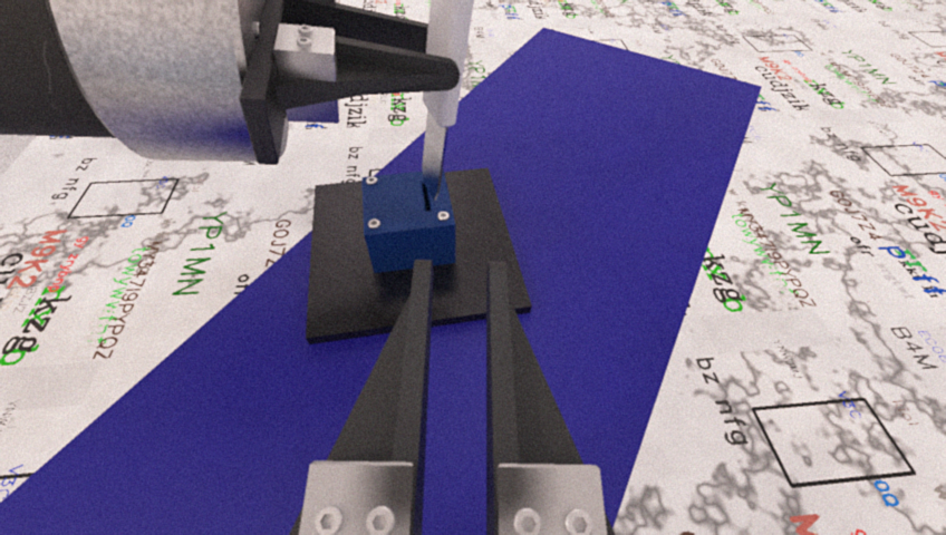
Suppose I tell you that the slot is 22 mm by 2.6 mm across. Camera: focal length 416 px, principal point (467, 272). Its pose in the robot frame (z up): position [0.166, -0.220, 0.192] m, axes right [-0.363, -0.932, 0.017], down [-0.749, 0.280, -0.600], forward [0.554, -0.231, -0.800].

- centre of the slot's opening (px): (426, 195)
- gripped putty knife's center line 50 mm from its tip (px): (439, 99)
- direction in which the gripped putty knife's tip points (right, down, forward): [-0.16, 0.61, 0.78]
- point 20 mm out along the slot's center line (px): (423, 165)
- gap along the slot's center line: 8.8 mm
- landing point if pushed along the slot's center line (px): (430, 203)
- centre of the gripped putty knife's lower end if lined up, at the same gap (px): (425, 183)
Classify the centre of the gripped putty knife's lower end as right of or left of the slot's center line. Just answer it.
right
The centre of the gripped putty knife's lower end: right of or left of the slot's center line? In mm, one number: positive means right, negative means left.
1.7
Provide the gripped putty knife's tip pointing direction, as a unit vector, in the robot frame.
[0.03, 0.14, -0.99]
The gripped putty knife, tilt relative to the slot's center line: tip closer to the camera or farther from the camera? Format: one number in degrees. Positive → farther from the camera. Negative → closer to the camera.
0
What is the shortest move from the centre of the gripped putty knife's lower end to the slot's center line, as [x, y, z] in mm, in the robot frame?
[6.8, 0.0, 0.0]
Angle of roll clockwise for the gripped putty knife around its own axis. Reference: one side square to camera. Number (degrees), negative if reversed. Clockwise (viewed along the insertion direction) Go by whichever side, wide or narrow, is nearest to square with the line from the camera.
-25
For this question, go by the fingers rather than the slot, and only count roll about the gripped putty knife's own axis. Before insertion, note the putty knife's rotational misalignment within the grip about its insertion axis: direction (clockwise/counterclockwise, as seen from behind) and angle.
Counterclockwise, 14°
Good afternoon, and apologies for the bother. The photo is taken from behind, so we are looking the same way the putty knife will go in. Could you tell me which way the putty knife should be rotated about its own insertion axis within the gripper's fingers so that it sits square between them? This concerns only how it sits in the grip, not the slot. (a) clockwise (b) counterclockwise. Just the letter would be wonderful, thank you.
a
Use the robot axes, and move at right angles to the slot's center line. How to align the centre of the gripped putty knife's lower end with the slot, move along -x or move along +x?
+x
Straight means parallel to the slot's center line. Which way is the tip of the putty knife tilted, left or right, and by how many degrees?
Left, 8 degrees
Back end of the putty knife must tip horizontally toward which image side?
Left
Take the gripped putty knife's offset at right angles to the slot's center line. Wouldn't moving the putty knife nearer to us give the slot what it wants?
No
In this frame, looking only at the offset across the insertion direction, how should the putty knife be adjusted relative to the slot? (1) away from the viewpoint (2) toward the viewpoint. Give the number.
1
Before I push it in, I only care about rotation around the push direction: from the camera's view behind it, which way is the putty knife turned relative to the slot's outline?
Counterclockwise
